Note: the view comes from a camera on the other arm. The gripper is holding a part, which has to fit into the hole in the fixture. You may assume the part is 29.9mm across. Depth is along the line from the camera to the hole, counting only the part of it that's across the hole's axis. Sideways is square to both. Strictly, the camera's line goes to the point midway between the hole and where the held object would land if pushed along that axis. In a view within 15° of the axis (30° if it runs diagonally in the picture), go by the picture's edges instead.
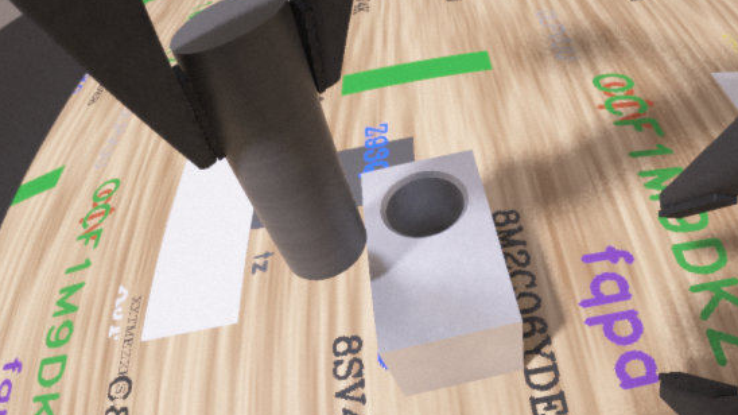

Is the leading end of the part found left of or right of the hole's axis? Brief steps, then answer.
Tip at (325, 244), hole at (423, 202)
Gap along the axis ≈ 16.8 mm
Pushed straight in, it lands at (339, 271)
Its miss has a component of 103.2 px left
Scale that way ≈ 2.63 px/mm
Offset = 103.2 / 2.63 = 39.2 mm
=> left
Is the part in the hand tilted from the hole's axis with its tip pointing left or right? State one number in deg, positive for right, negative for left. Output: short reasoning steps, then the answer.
Tip at (325, 244)
50 mm back along its center line: (273, 133)
If it were straight, that would be at (271, 134)
The difference has a component of 2.3 px right
At about 3.59 px/mm, that's 2.3 / 3.59 = 0.6 mm
Its tail end leans asin(0.6 / 50) = 1° that way, so its tip points left
=> -1
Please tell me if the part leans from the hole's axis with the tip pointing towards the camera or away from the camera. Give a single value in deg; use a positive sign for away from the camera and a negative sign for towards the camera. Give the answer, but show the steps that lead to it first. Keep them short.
If it were straight, the part would be seen about 43° from end-on
It's seen about 43° from end-on
Its tail end leans 43 - 43 = 0°
=> 0
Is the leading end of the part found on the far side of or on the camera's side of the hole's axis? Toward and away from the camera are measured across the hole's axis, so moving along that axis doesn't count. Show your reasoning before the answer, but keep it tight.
Tip at (325, 244), hole at (423, 202)
Gap along the axis ≈ 16.8 mm
Pushed straight in, it lands at (339, 271)
Its miss has a component of 33.9 px towards the camera
Scale that way ≈ 1.98 px/mm
Offset = 33.9 / 1.98 = 17.1 mm
=> camera's side
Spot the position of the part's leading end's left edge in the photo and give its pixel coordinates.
(286, 259)
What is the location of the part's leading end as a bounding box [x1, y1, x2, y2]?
[285, 211, 366, 280]
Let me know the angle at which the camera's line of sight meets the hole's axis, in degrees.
43
